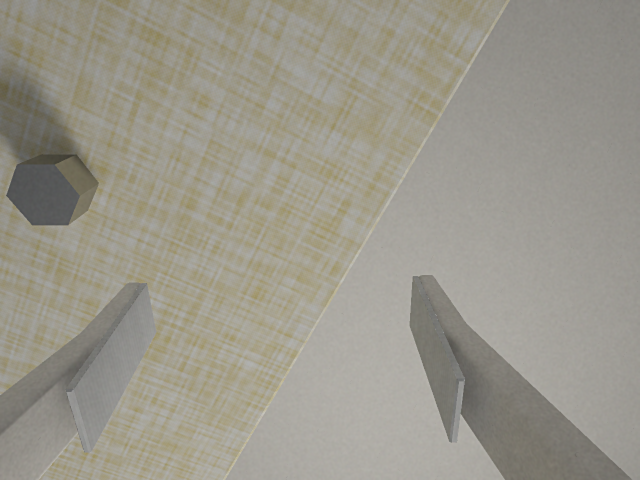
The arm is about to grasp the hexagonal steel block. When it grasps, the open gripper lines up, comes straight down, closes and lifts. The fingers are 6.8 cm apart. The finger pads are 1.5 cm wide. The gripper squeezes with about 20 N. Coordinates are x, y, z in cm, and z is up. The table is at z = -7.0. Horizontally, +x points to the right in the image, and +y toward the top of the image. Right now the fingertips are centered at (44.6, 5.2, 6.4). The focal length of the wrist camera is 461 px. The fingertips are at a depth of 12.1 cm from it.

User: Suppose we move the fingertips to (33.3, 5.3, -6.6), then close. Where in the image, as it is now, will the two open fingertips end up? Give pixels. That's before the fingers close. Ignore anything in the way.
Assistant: (12, 175) and (144, 171)

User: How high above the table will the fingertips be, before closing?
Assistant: 0.4 cm

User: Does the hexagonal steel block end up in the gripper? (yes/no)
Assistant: yes
